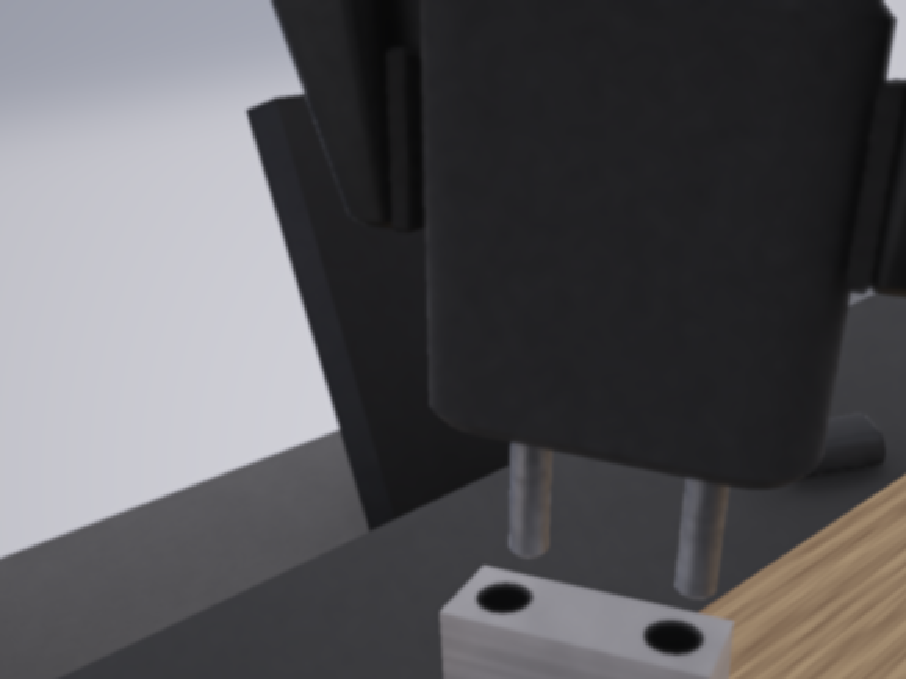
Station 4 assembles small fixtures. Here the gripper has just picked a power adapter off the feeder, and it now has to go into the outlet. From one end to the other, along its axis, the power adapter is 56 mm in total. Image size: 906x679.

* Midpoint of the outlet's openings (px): [586, 616]
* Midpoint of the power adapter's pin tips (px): [609, 570]
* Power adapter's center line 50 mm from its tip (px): [644, 61]
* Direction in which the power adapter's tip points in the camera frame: [-0.05, 0.91, 0.42]
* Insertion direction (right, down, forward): [-0.02, 0.90, 0.43]
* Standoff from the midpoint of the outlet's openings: 3 mm
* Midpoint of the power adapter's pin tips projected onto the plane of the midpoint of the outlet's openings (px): [608, 595]

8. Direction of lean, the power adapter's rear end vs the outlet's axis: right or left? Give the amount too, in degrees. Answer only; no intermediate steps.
Right, 2°

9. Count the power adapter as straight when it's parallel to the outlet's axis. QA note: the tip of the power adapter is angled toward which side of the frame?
Left

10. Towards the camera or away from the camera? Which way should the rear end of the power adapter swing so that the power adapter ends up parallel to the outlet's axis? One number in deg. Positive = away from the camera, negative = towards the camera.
-1

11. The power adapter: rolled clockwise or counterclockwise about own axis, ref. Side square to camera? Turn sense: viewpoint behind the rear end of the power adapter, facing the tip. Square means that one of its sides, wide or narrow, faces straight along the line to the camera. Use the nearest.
Clockwise

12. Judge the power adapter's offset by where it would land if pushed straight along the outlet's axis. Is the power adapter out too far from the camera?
Yes

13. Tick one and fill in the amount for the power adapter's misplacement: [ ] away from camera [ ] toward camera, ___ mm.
Away from camera, 4 mm
